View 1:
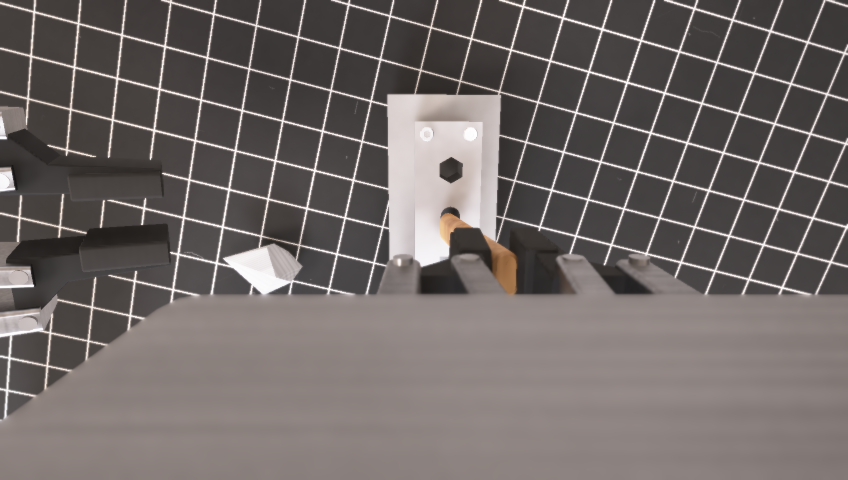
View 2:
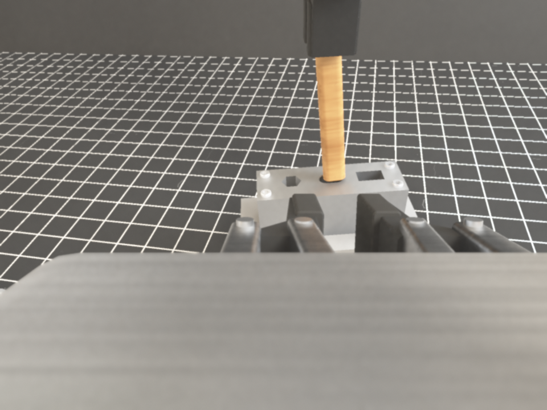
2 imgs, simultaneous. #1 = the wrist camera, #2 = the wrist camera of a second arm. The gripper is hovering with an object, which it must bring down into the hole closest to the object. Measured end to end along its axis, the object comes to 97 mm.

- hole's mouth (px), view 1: (450, 222)
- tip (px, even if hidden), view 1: (447, 227)
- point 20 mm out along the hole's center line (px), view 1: (453, 231)
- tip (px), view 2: (334, 178)
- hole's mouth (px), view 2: (330, 178)
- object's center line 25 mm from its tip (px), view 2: (332, 142)
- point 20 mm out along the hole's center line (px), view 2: (331, 151)
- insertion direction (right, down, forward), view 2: [0.06, 0.76, 0.64]
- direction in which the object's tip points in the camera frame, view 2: [0.12, 0.81, 0.57]
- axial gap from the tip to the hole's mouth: 0.7 mm
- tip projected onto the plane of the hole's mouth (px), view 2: (334, 179)
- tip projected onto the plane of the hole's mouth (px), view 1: (447, 226)

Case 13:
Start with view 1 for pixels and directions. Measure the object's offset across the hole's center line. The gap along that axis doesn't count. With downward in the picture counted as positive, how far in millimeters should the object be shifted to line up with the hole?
-2.1 mm

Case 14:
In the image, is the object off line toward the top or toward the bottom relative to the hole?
Toward the bottom

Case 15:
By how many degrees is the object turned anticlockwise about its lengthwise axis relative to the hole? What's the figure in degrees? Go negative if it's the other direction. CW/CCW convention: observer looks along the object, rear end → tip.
0.2

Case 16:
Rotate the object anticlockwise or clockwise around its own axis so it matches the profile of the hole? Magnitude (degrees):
clockwise, 0.2 deg

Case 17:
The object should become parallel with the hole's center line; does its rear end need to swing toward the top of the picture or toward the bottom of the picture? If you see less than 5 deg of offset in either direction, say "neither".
neither

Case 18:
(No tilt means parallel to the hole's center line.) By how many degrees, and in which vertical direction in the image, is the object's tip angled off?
3.5° down

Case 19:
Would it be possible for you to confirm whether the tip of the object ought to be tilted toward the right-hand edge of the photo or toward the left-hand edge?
It ought to be tilted toward the right-hand edge.
